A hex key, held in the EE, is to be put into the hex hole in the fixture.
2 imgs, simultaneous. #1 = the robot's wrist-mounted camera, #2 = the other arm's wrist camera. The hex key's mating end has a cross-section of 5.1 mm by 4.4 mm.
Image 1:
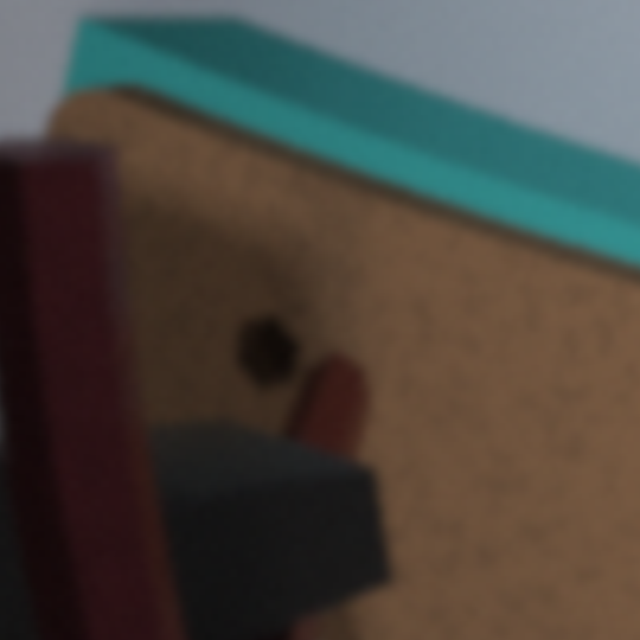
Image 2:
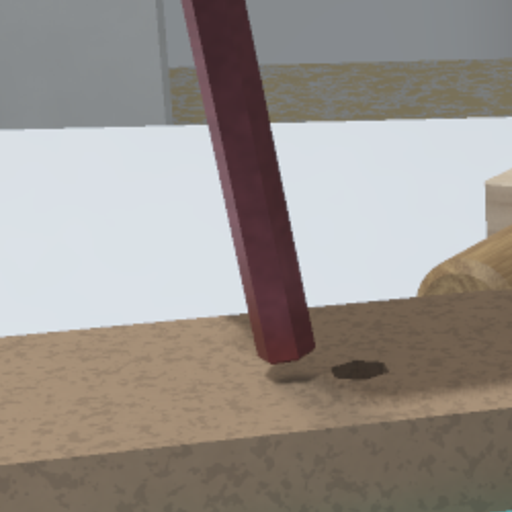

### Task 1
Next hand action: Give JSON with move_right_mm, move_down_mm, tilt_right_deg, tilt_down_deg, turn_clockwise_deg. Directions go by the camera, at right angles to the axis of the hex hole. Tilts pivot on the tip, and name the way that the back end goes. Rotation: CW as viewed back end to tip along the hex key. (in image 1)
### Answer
{"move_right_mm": -6.0, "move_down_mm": -1.5, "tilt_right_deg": -7, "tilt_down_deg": -2, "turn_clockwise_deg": 17}
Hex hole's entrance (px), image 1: [267, 352]
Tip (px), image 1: [339, 386]
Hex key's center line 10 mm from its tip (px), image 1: [325, 426]
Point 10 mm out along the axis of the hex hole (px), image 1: [229, 382]
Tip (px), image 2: [287, 355]
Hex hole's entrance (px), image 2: [359, 370]
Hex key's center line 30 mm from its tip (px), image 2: [215, 10]
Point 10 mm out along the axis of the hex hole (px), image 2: [353, 259]
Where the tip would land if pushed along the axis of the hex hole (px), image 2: [288, 377]
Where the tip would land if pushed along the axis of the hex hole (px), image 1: [346, 380]

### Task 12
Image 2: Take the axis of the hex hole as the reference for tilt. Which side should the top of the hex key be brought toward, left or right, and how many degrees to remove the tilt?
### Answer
Right, 8°

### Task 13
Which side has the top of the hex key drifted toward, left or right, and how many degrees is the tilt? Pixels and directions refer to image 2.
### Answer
Left, 8°
